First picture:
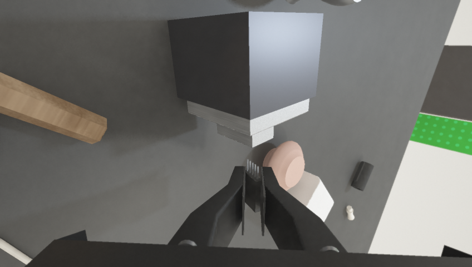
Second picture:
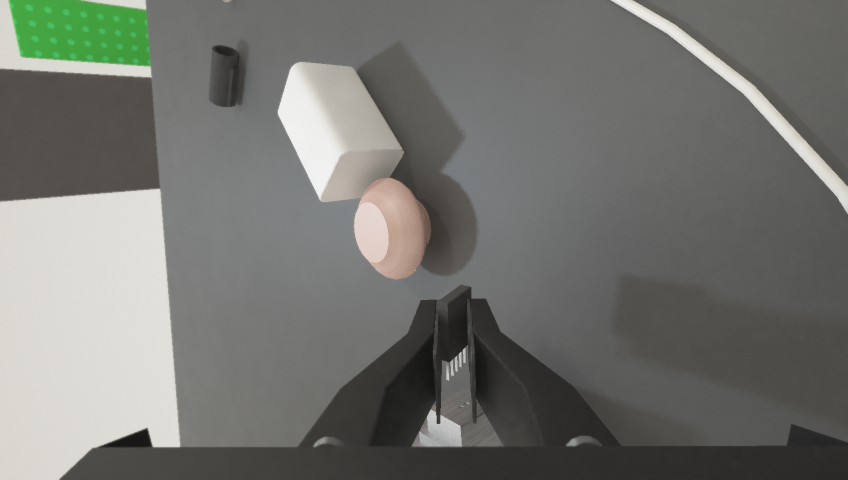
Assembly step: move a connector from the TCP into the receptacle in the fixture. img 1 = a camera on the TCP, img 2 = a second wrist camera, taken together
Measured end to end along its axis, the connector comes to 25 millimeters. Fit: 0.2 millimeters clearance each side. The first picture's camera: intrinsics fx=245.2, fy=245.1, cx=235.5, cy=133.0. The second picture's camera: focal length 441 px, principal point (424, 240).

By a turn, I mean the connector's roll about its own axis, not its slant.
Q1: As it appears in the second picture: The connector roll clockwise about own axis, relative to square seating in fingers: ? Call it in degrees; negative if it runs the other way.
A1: +30
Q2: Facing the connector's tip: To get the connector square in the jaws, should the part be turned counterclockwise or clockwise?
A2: Clockwise
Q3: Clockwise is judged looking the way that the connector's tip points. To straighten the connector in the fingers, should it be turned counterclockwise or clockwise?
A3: Counterclockwise
